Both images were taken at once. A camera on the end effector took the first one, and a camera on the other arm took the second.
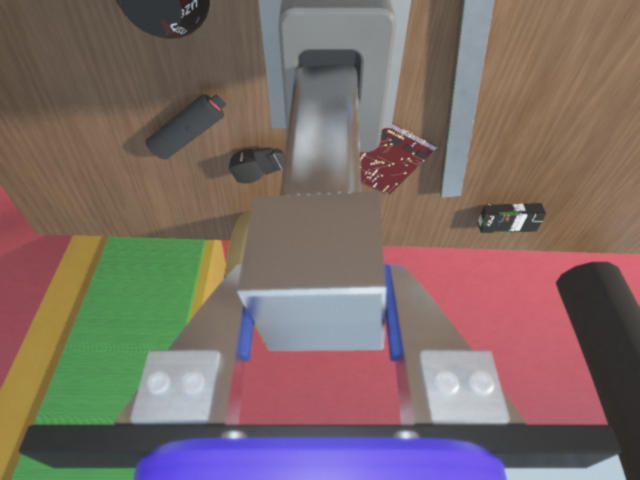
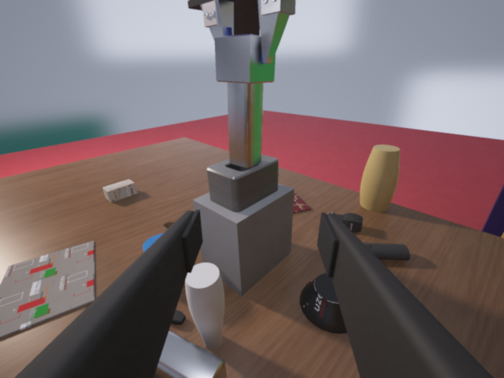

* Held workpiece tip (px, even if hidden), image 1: [327, 91]
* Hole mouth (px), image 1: [329, 81]
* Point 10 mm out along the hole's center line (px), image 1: [329, 94]
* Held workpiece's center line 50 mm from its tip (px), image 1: [324, 173]
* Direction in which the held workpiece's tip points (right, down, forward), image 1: [0.03, -0.80, 0.60]
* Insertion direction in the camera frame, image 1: [0.00, -0.78, 0.62]
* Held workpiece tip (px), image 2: [245, 162]
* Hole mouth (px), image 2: [241, 164]
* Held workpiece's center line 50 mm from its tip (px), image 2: [245, 112]
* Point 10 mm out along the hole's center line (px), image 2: [241, 155]
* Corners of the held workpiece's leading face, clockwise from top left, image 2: [228, 163], [243, 157], [261, 162], [247, 169]
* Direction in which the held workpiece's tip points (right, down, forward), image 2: [-0.02, 0.90, 0.45]
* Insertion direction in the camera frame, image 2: [0.03, 0.90, 0.44]
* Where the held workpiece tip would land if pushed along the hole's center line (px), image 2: [245, 163]
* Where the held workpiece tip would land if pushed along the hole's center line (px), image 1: [327, 90]
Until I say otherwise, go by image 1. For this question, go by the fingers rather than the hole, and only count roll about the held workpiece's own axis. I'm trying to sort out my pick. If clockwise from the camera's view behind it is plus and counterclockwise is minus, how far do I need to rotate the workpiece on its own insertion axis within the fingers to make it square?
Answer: 6°
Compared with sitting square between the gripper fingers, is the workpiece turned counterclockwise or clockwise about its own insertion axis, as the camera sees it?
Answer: Counterclockwise
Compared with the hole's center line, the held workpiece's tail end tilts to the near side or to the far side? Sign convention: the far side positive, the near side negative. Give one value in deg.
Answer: 2
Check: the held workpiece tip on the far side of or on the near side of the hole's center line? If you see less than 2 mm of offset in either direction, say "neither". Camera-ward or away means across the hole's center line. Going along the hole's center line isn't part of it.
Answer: Far side
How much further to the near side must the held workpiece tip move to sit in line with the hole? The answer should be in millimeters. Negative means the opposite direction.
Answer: 4
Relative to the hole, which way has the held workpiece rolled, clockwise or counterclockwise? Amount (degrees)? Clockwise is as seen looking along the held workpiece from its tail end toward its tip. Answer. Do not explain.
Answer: Counterclockwise, 6 degrees
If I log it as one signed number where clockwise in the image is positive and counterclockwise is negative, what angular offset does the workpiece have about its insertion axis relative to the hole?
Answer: -6°
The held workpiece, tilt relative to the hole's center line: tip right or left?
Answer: Right
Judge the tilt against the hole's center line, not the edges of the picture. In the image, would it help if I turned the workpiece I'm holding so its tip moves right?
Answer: No
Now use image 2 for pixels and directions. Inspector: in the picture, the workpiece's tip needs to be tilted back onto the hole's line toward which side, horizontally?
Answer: Right
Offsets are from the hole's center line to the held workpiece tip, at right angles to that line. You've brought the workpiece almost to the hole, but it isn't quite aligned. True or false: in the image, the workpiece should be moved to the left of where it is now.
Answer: True
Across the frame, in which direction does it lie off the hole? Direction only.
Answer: right
